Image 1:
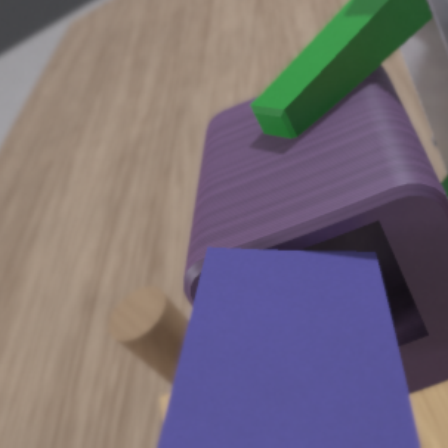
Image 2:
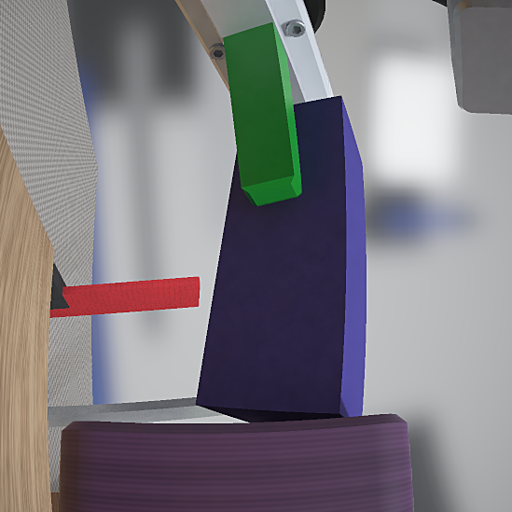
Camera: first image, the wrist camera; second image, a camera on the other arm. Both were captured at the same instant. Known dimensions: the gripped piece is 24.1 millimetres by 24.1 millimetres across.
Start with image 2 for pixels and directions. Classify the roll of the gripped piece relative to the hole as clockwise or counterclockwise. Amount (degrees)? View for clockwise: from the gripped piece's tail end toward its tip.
25° clockwise
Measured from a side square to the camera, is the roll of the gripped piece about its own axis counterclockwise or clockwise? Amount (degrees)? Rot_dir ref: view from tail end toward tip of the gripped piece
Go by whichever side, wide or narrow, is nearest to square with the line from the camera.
18° clockwise
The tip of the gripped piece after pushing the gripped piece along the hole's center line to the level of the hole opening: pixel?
(286, 435)
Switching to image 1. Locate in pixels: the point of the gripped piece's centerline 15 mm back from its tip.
(286, 380)
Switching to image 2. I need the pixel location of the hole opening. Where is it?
(268, 434)
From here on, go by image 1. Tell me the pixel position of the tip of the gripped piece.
(287, 318)
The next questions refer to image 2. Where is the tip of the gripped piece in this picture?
(286, 419)
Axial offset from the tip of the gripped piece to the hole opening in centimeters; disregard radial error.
0.29 cm
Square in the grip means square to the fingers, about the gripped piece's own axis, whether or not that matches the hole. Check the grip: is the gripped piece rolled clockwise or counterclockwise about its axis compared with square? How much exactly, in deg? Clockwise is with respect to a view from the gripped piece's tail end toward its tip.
3° clockwise
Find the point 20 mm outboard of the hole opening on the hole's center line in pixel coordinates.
(263, 322)
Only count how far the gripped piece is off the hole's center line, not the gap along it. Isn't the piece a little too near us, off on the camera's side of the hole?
No
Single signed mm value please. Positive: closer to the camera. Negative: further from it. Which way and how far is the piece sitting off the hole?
-5.1
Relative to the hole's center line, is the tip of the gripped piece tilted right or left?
left
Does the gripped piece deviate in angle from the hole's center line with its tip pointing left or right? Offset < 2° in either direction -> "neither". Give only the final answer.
left
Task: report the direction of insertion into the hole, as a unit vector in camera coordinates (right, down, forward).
[0.02, 0.90, -0.43]
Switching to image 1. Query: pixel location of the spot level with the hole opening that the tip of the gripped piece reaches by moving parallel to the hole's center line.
(287, 305)
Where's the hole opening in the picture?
(324, 312)
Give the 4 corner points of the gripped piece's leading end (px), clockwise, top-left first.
(207, 246), (375, 251), (359, 378), (208, 373)
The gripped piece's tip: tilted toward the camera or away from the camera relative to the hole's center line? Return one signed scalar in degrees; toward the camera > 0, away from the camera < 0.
-9
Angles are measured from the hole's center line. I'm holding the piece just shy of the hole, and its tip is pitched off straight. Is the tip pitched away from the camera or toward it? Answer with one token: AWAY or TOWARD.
AWAY
